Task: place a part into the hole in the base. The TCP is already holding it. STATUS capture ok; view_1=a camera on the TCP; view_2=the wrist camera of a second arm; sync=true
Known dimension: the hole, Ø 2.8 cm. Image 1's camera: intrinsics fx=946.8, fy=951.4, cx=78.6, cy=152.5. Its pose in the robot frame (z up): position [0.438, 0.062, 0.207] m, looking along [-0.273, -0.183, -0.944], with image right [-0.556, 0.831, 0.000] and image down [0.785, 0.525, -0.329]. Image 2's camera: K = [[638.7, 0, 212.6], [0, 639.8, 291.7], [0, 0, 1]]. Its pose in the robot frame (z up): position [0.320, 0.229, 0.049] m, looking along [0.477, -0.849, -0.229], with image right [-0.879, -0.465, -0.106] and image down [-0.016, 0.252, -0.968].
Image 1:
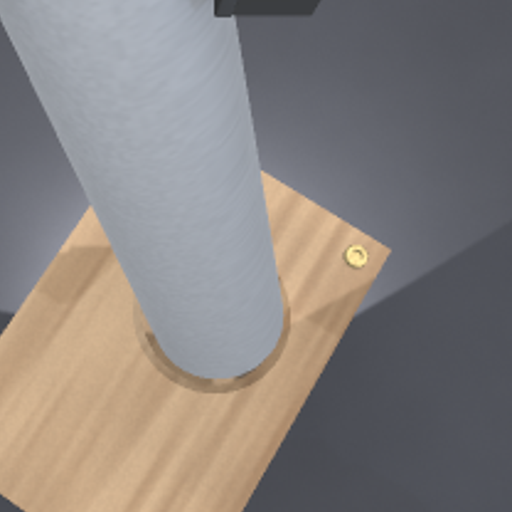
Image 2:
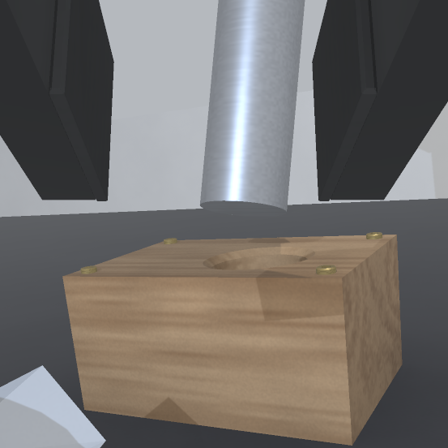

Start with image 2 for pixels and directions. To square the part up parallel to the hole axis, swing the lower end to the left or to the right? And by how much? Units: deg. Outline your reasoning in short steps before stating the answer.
Lower end at (243, 209)
50 mm back along its center line: (258, 34)
If it were straight, that would be at (225, 19)
The difference has a component of 32.9 px to the right
At about 3.67 px/mm, that's 32.9 / 3.67 = 9.0 mm
Its top leans asin(9.0 / 50) = 10° that way, so its lower end points to the left
Final answer: Right, 10 deg
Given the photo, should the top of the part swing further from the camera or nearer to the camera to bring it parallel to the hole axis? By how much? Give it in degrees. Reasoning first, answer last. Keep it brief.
If it were straight, the part would be seen about 84° from end-on
It's seen about 100° from end-on
Its top leans 100 - 84 = 16° further from the camera, so its lower end points nearer to the camera
Final answer: Nearer, 16 deg
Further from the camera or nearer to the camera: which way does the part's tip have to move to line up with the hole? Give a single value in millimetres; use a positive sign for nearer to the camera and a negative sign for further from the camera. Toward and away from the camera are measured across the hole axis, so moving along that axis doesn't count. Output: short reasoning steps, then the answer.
Image 2: lower end at (243, 209), hole at (258, 257)
Image 1: lower end at (217, 315), hole at (211, 312)
Let g be the gap along the axis, d the offset away from image 2's camera, and s the offset to the right in image 2
s ≈ -3.1 mm
In image 2 it looks 13.9 mm out along the axis: 0.98 g + 0.18 d = 13.9
In image 1 it looks 1.2 mm across the axis (right is positive): -0.86 d - 0.51 s = 1.2
Solving: g = 14.1 mm, d = 0.4 mm
Final answer: 0.4
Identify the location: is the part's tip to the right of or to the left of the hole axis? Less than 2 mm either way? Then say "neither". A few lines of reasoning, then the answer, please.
Lower end at (243, 209), hole at (258, 257)
Gap along the axis ≈ 14.1 mm
Pushed straight in, it lands at (247, 258)
Its miss has a component of 10.7 px to the left
Scale that way ≈ 3.51 px/mm
Offset = 10.7 / 3.51 = 3.0 mm
Final answer: Left
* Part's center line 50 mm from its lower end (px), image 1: (175, 184)
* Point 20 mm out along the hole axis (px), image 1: (225, 293)
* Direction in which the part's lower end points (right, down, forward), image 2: [-0.09, 1.00, -0.03]
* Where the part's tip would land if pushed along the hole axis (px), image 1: (207, 326)
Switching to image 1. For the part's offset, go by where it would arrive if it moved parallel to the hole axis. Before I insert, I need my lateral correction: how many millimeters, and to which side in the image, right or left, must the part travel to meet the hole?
0.9 mm, right
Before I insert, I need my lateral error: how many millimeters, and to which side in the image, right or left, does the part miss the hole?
0.9 mm, left
